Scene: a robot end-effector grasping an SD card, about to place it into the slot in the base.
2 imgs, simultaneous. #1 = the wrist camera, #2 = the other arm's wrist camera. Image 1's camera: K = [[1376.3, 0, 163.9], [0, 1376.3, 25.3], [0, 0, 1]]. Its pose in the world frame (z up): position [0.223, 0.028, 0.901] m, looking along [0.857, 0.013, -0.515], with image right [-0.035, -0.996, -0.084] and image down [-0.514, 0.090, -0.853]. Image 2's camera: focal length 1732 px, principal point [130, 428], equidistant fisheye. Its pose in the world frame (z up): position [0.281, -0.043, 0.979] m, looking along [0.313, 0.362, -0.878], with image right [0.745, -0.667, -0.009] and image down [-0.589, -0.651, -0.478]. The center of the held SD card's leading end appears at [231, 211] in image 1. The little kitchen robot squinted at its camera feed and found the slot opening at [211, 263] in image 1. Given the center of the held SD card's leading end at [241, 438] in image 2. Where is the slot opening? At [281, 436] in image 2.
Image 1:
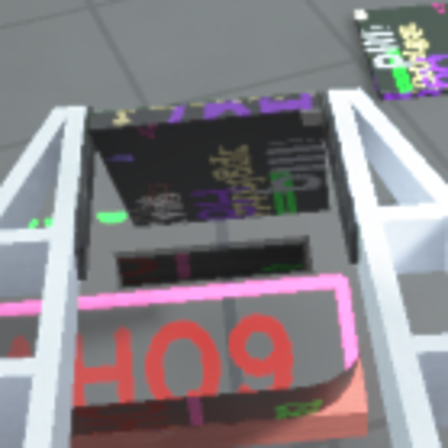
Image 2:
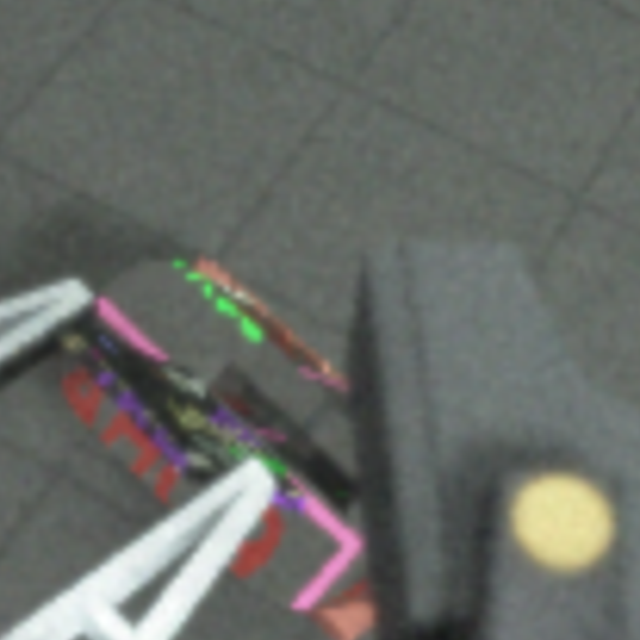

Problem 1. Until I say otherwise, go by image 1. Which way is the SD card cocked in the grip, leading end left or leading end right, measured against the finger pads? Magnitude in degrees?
Right, 5°
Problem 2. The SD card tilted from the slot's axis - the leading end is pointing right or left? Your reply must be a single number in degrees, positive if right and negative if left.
5
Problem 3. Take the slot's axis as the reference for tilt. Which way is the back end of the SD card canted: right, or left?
It's canted left.
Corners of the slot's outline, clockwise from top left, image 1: [115, 257], [304, 240], [308, 270], [117, 286]
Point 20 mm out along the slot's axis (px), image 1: [207, 215]
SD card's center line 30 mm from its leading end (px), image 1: [204, 118]
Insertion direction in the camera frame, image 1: [0.05, 0.45, 0.89]
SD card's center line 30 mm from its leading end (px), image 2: [129, 398]
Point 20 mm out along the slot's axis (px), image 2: [229, 422]
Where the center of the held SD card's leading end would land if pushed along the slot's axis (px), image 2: [296, 452]
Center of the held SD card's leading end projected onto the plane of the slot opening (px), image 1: [232, 262]
